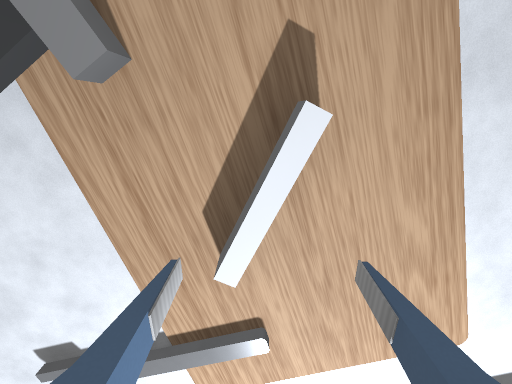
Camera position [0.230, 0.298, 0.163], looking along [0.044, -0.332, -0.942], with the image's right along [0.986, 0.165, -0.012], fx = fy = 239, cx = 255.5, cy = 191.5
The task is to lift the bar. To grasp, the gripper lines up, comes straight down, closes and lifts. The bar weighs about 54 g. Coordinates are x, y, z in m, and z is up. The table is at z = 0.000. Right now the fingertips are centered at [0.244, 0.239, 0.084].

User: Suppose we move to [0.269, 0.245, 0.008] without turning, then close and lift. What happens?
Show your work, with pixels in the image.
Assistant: Open fingertips: [251, 197] and [351, 198]
Their height above the table: 0.008 m
Way in: a finger hits the bar at [250, 208].
Answer: A finger hits the bar on the way in.
